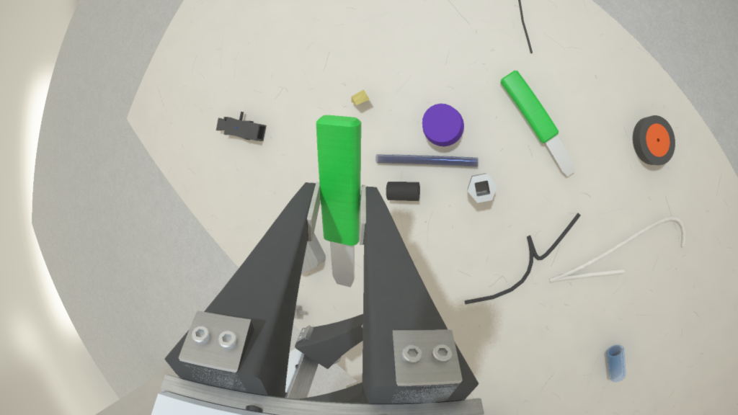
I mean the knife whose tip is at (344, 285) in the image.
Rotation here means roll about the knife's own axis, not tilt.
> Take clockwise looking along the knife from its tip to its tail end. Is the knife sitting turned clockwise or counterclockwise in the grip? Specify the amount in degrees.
Counterclockwise, 17°
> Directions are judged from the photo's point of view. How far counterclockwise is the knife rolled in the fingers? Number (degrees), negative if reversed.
-17
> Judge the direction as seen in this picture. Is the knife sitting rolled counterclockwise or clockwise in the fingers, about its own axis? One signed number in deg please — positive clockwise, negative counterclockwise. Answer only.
17
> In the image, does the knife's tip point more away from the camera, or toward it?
Away
